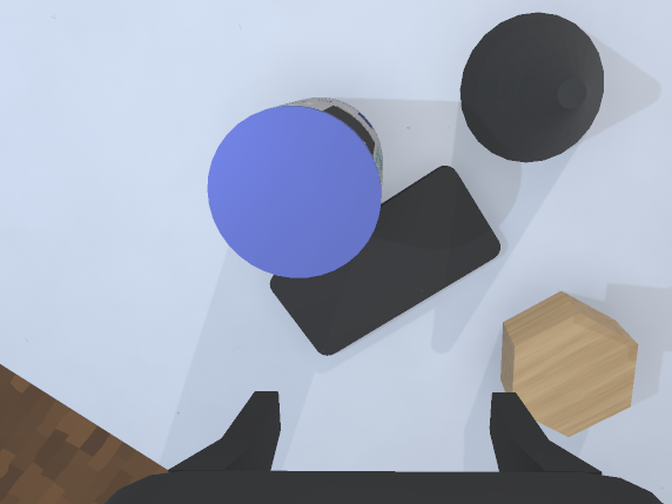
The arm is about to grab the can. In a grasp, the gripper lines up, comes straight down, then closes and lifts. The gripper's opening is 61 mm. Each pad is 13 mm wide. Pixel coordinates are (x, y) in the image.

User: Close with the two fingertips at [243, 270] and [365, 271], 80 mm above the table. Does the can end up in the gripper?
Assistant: No
